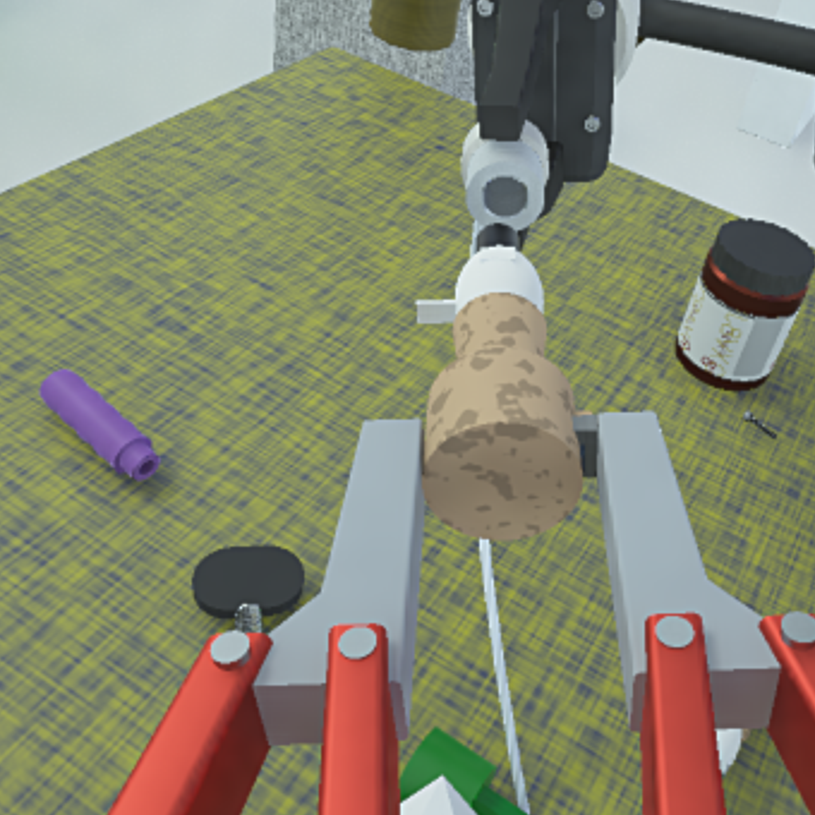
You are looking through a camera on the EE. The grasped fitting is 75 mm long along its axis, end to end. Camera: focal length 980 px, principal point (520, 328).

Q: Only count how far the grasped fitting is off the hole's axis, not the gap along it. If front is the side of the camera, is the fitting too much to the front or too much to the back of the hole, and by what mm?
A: Too much to the back, 5.0 mm.
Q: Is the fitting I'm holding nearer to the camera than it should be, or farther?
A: It's farther than it should be.
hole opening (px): (505, 197)
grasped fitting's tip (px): (498, 241)
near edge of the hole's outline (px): (505, 177)
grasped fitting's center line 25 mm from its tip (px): (499, 305)
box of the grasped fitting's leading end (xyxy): [476, 223, 519, 260]
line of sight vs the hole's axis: 27°
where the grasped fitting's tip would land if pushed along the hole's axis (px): (498, 217)
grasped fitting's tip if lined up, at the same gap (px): (505, 221)
